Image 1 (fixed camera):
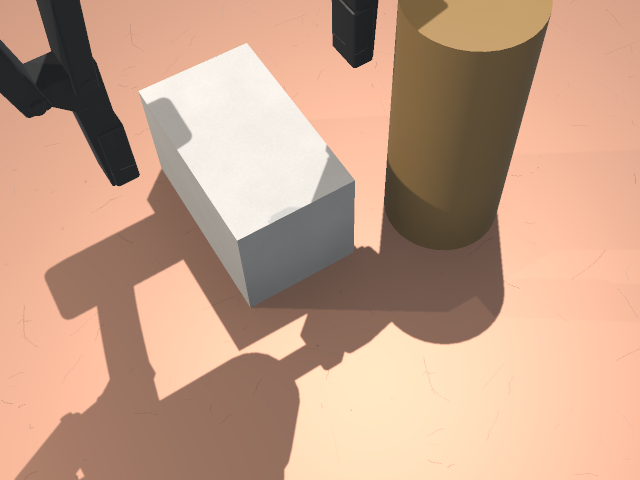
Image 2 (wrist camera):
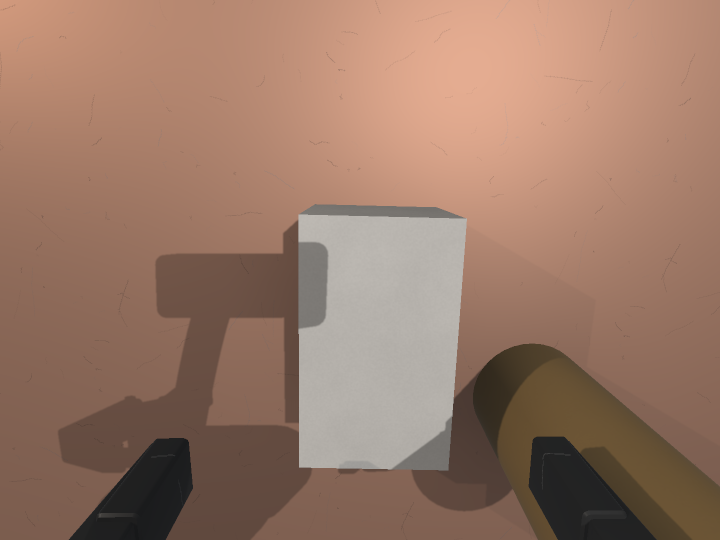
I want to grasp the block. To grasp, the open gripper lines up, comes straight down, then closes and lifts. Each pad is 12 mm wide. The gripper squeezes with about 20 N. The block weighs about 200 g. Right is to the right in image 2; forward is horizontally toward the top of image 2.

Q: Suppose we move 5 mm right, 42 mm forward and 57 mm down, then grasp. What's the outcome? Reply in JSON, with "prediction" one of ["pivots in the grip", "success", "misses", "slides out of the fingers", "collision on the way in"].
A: {"prediction": "success"}

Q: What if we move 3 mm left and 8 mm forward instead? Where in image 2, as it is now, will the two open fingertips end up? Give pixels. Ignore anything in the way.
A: (175, 436) and (518, 435)
